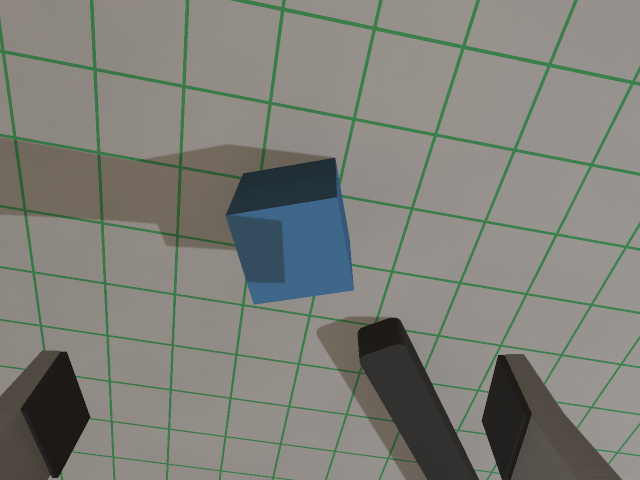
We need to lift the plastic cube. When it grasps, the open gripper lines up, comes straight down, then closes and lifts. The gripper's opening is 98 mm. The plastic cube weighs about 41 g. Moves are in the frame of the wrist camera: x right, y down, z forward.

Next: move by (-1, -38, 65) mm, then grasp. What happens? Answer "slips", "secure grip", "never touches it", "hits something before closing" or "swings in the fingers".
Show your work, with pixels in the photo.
Open fingertips: (163, 233) and (423, 234)
Their height above the table: 13 mm
Way in: clear.
The fingers overlap it by 23 mm from their tips.
Width at the pads: 38 mm
Once gripped, the pads press on it head-on.
Weight: about 41 g
Center of mass: (295, 228), 6 mm horizontally from the middle of where it's gripped
The pads can hold that.
Answer: secure grip
